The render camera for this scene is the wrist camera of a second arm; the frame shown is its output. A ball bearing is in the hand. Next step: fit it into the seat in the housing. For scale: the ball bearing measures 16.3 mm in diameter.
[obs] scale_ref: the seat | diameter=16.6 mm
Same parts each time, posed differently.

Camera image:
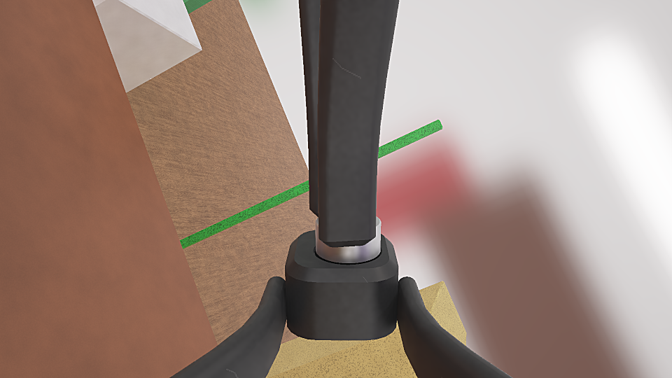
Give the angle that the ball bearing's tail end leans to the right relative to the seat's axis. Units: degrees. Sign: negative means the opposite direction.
0

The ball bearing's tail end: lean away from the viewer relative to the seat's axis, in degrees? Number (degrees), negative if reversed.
0
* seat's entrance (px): [347, 250]
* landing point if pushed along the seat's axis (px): [348, 250]
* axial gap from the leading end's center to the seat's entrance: 0.2 mm

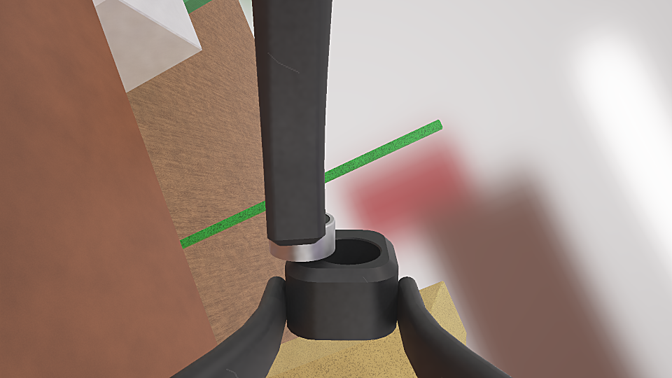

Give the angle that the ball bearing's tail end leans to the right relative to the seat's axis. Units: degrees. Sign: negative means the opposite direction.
0

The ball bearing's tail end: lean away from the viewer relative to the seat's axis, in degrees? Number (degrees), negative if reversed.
1
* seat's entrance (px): [347, 250]
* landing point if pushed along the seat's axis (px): [302, 253]
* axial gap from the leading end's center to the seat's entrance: 1.2 mm

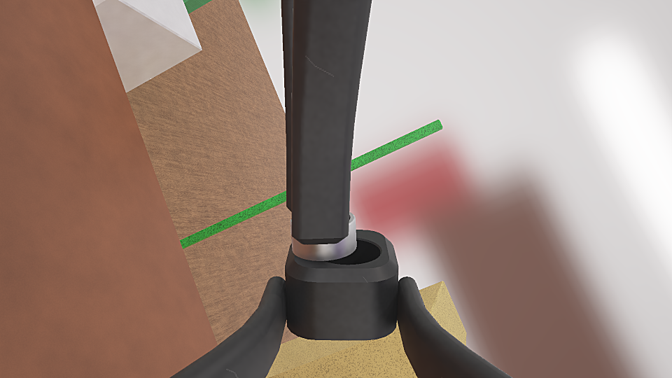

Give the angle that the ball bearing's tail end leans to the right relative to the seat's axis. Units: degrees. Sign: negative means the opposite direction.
-3

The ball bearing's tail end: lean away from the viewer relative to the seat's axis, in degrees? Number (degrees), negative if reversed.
-1
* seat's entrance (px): [347, 250]
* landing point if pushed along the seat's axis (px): [324, 249]
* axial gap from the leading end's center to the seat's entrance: 0.5 mm

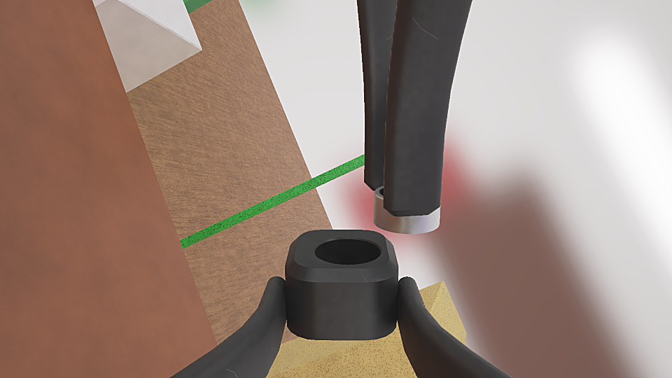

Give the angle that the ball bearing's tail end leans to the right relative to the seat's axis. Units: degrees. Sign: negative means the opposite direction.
0

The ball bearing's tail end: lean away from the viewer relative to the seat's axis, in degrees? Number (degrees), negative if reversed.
0
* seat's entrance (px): [347, 250]
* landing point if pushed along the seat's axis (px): [405, 248]
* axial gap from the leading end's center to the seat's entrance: 7.2 mm

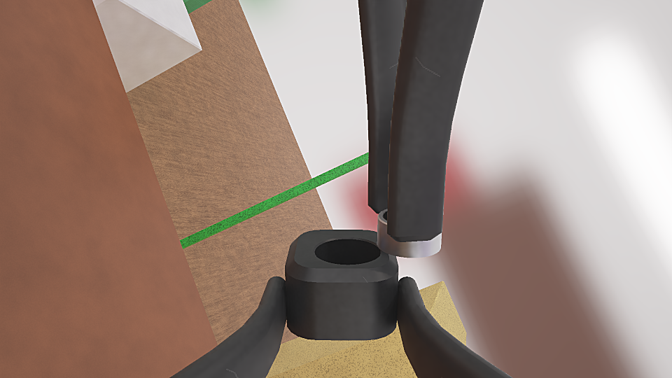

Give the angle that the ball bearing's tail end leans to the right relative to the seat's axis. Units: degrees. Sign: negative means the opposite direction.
0

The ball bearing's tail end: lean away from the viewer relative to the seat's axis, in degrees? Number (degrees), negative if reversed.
0
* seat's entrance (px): [347, 250]
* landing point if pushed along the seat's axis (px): [408, 245]
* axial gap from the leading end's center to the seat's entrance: 0.2 mm

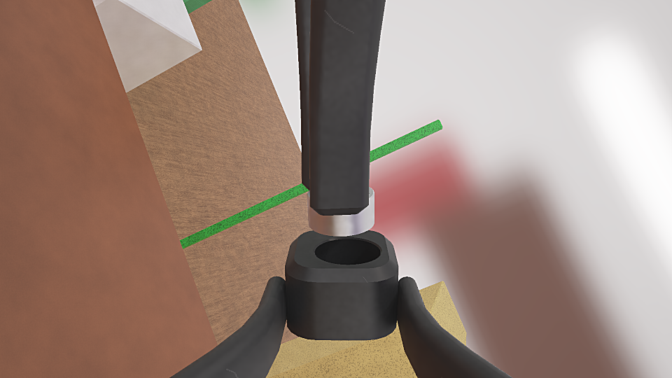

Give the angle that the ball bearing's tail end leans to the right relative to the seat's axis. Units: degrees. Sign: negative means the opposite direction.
-1

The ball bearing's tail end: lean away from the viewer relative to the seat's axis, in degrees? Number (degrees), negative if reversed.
-4
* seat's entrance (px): [347, 250]
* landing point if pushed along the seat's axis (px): [341, 251]
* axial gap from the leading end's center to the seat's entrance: 7.9 mm

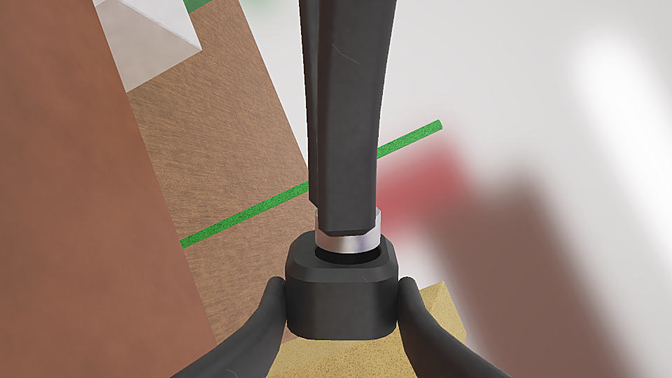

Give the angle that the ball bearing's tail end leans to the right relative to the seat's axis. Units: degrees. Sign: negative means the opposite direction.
0

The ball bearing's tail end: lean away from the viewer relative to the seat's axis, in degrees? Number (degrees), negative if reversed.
0
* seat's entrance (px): [347, 250]
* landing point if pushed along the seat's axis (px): [347, 250]
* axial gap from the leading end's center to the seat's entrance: 2.7 mm

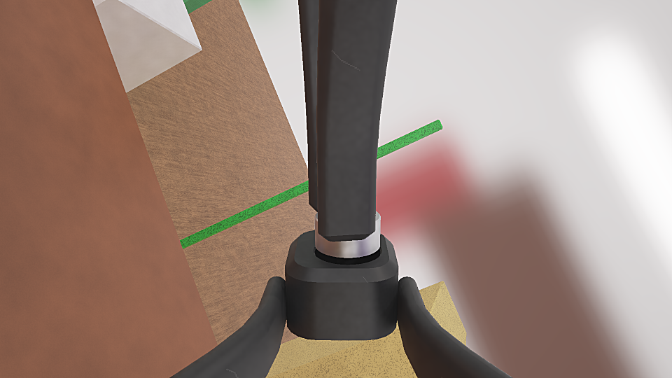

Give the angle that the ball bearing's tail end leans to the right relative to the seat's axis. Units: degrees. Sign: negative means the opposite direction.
0

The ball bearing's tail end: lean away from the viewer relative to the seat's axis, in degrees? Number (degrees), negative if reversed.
0
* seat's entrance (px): [347, 250]
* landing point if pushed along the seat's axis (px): [347, 250]
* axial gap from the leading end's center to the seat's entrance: 1.6 mm
